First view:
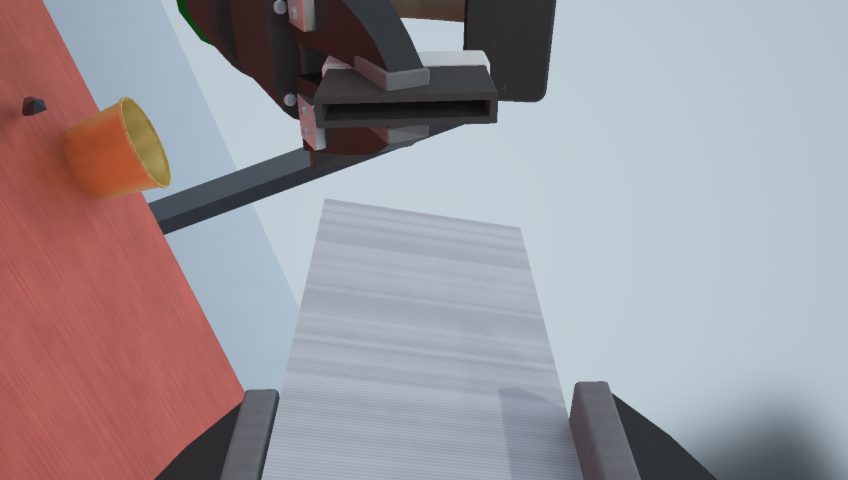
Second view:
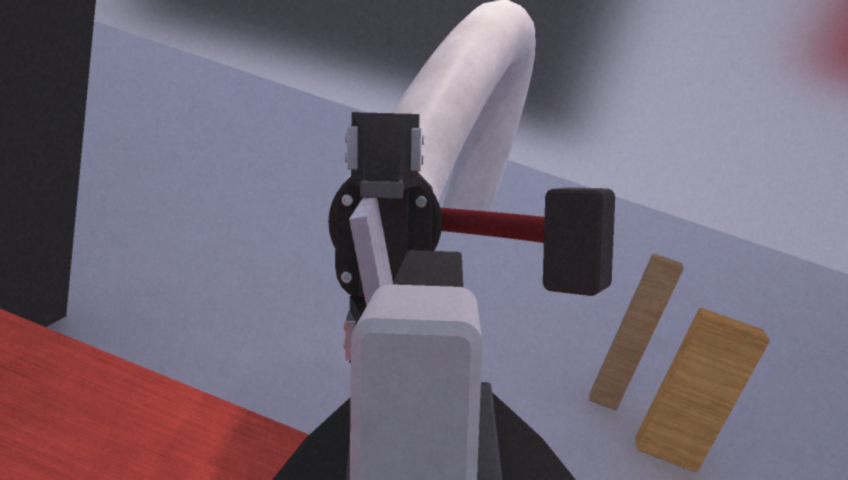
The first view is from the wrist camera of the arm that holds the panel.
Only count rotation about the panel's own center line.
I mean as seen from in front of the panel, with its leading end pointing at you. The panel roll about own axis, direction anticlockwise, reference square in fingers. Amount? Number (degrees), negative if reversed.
12
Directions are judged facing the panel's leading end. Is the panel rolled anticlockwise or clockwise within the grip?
Anticlockwise
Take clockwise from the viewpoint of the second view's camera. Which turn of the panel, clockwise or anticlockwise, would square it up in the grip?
Clockwise
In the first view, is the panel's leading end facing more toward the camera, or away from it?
Away
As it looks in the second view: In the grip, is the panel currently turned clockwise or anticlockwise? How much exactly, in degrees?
12° anticlockwise
